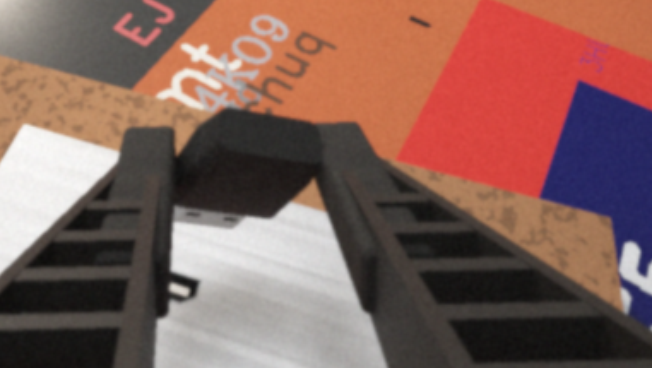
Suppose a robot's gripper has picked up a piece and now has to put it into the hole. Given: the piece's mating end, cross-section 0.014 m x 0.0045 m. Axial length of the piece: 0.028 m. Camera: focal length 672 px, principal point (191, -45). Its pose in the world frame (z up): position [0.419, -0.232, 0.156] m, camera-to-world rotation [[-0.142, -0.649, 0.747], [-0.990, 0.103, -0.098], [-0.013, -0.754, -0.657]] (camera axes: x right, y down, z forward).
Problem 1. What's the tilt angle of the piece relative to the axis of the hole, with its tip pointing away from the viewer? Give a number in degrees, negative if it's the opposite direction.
8
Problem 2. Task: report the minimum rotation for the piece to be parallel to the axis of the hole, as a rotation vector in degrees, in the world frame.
[-18, 9, 0]
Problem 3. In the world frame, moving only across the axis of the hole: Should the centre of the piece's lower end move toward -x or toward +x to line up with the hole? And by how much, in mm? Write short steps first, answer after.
Move to the right ≈ -8.2 mm, along [-0.08, -1.00, 0.00]
Move away from the viewer ≈ -1.5 mm, along [1.00, -0.08, 0.00]
x: -8.2 × -0.08 + -1.5 × 1.0 = -0.8 mm
=> -x, 0.8 mm
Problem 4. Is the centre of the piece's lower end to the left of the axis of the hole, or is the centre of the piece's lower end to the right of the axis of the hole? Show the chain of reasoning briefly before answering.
Tip at (203, 212), hole at (158, 281)
Gap along the axis ≈ 20.6 mm
Pushed straight in, it lands at (203, 269)
Its miss has a component of 45.0 px to the right
Scale that way ≈ 5.51 px/mm
Offset = 45.0 / 5.51 = 8.2 mm
=> Right
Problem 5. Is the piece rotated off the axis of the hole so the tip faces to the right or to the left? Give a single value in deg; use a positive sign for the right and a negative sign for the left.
-19
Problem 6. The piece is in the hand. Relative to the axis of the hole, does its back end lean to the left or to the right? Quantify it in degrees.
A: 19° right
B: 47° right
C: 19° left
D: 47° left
A
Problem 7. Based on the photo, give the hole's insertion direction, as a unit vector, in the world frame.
[0.00, 0.00, -1.00]
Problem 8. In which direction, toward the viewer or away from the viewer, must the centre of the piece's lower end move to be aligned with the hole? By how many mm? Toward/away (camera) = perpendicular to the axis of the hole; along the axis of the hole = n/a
Toward, 1.5 mm
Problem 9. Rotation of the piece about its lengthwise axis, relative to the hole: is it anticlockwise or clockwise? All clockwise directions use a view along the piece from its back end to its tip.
Anticlockwise
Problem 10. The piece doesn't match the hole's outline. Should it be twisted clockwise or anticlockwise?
clockwise
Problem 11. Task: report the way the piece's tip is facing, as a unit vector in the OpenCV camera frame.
[-0.31, 0.64, 0.70]
